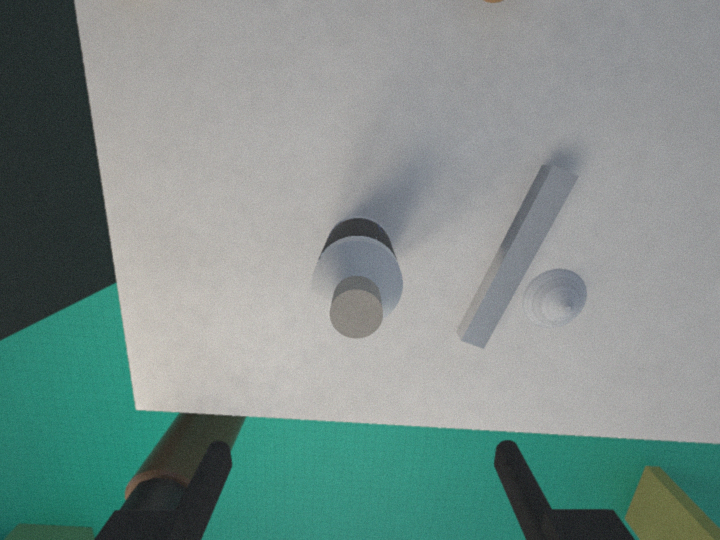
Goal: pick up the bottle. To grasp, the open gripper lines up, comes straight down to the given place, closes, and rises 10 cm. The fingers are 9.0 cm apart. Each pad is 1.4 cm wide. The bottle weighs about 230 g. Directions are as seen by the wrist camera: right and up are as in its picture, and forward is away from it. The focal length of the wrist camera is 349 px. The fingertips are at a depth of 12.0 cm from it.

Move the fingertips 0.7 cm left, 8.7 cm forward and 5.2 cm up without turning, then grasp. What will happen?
It's held firmly, and lifts cleanly.

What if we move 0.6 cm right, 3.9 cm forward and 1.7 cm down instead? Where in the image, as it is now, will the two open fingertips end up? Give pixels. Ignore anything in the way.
[277, 445] and [474, 445]

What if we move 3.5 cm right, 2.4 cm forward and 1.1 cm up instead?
[338, 396] and [557, 395]

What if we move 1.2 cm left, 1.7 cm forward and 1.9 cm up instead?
[217, 383] and [445, 382]

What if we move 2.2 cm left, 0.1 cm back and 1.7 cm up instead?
[167, 405] and [430, 405]
